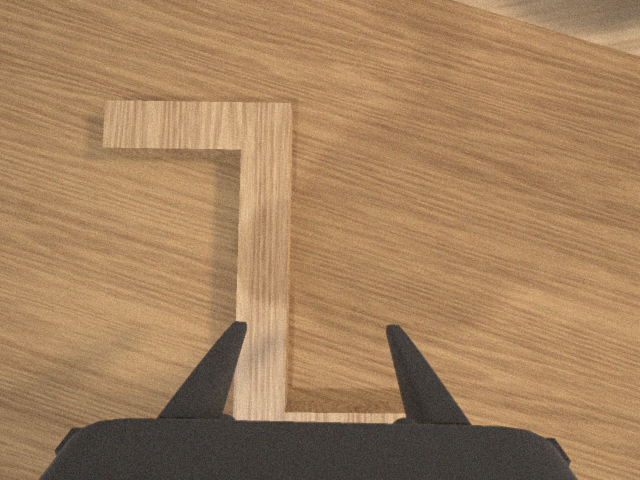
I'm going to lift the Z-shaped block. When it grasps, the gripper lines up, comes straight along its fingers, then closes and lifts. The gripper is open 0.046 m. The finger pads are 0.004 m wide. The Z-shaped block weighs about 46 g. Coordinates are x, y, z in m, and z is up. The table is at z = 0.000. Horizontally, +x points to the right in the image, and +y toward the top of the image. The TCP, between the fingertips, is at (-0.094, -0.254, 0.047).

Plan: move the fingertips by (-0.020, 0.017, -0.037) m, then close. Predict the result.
It's held firmly, and lifts cleanly.

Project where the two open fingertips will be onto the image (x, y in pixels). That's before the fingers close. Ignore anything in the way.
(218, 272) and (322, 274)

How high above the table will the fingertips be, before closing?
0.010 m

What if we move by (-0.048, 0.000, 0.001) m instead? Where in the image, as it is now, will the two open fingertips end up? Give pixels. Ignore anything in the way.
(100, 326) and (241, 330)

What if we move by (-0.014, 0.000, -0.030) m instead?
(228, 313) and (338, 315)

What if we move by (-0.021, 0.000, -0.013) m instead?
(196, 319) and (321, 322)

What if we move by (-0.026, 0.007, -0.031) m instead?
(200, 296) and (309, 298)
